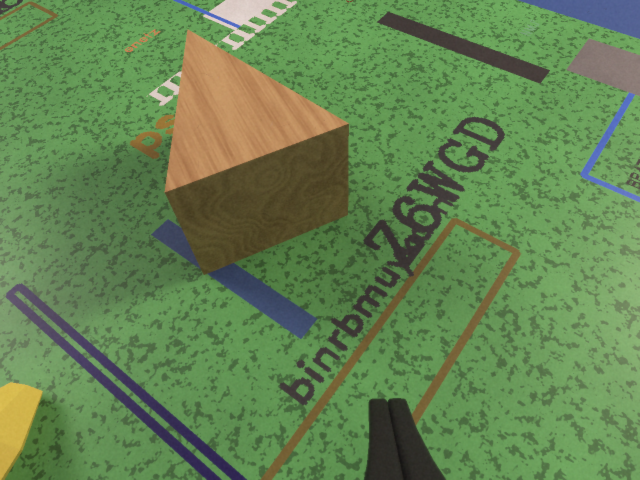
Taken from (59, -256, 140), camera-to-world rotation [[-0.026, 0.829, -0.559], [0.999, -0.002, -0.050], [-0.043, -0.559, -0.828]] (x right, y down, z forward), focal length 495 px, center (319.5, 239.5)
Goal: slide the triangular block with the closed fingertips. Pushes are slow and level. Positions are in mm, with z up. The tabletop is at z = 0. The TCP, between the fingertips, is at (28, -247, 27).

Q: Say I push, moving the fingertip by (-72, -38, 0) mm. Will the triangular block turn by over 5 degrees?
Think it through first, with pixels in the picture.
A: The push goes from (387, 408) to (252, 166).
In the picture, it goes mostly up.
The center of mass is at (244, 158). Projected to the push's height, it's at (241, 145).
The push's line passes through the center of mass.
Pushing up, through the center of mass, slides it with almost no turn.
Answer: No.

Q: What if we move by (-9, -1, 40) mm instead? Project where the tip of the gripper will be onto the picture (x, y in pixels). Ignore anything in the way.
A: (395, 283)

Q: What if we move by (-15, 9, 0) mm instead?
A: (421, 345)
